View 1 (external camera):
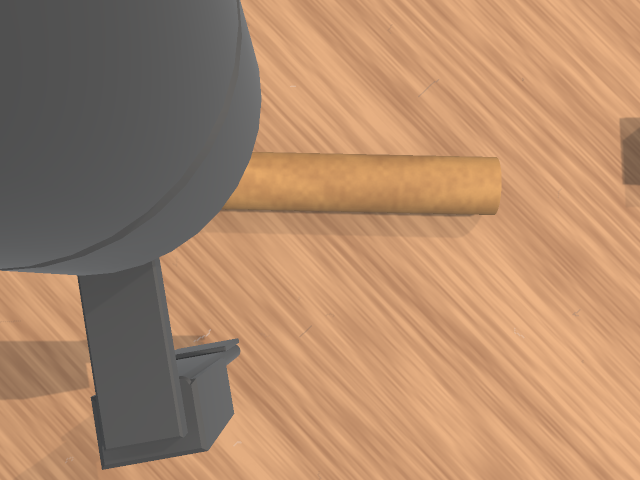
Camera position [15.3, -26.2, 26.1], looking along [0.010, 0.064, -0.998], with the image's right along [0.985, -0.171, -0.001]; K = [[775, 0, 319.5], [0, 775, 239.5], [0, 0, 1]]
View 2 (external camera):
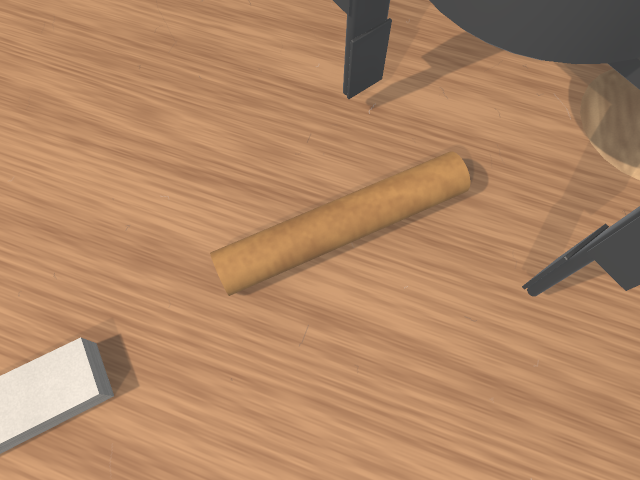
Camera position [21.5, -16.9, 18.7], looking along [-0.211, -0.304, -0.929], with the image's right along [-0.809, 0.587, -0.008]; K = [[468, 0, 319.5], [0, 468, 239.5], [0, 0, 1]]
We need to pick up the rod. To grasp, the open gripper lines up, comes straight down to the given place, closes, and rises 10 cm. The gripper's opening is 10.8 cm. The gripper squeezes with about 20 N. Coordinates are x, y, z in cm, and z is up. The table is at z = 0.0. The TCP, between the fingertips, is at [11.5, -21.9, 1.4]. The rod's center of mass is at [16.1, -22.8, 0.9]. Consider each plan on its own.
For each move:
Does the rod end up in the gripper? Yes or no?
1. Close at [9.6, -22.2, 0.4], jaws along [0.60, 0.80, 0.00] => No
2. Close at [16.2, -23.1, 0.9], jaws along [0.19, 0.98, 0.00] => Yes
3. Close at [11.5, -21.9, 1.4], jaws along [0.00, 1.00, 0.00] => No
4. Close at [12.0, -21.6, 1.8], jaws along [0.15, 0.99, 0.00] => No
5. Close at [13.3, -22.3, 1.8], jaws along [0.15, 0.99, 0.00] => No
